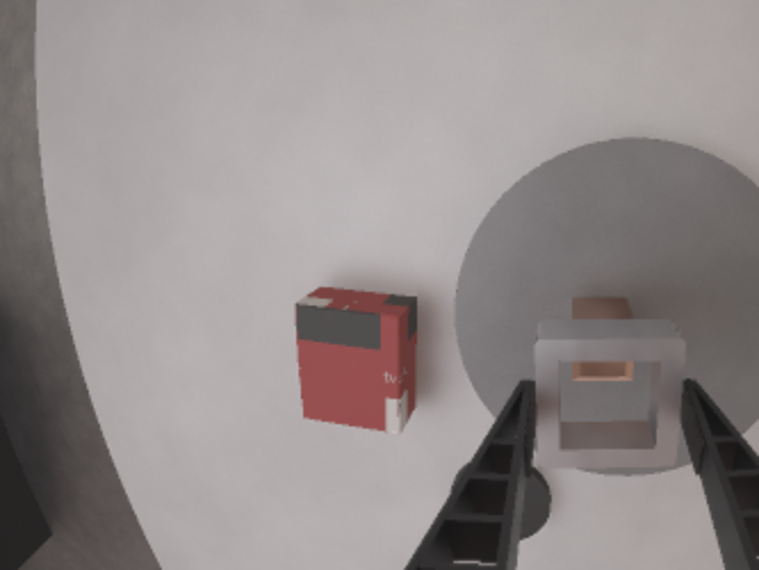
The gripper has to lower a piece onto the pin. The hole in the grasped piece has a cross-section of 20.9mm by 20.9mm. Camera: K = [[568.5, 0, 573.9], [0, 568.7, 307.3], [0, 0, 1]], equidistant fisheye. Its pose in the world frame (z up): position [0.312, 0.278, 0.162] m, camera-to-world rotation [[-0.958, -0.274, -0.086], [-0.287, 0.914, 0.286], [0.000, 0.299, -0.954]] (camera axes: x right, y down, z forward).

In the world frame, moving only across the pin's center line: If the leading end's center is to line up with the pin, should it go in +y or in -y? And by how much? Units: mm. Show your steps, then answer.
Move right ≈ 0.2 mm, along [-0.91, -0.41, 0.00]
Move away from the camera ≈ -1.8 mm, along [-0.41, 0.91, 0.00]
y: 0.2 × -0.41 + -1.8 × 0.91 = -1.7 mm
=> -y, 1.7 mm
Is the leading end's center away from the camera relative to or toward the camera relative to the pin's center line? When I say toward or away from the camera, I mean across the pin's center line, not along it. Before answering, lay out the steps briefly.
Leading end at (605, 381), pin at (603, 355)
Gap along the axis ≈ 11.5 mm
Pushed straight on, it lands at (603, 362)
Its miss has a component of 6.7 px away from the camera
Scale that way ≈ 3.7 px/mm
Offset = 6.7 / 3.7 = 1.8 mm
=> away
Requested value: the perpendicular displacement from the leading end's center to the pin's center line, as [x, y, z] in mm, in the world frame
[0.6, -1.7, 0.0]
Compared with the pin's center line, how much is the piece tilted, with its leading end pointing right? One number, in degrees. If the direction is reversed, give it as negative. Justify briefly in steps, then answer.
Leading end at (605, 381)
10 mm back along its center line: (608, 401)
If it were straight, that would be at (608, 401)
The difference has a component of 0.3 px right
At about 4.66 px/mm, that's 0.3 / 4.66 = 0.1 mm
Its back end leans asin(0.1 / 10) = 1° that way, so its leading end points left
=> -1
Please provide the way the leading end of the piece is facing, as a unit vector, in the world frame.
[0.01, 0.00, -1.00]
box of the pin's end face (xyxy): [580, 333, 627, 376]
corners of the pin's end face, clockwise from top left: (580, 333), (627, 333), (625, 376), (580, 376)
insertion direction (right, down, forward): [0.00, -0.30, 0.95]
